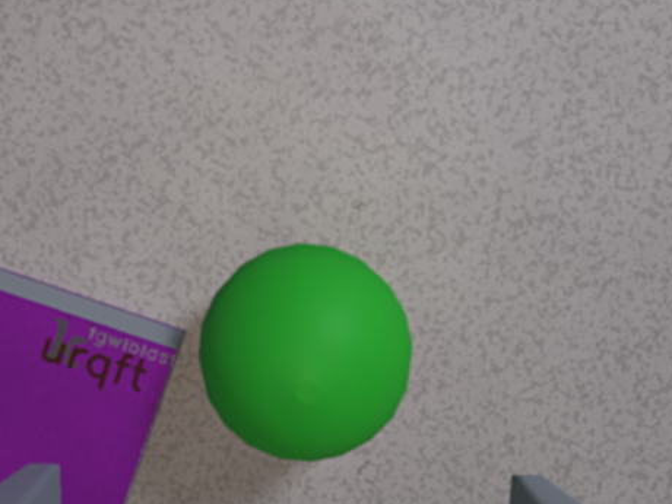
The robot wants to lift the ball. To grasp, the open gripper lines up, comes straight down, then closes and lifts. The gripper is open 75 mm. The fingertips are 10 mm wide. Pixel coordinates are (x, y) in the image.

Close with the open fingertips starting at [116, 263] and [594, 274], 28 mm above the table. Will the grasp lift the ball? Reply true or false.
false
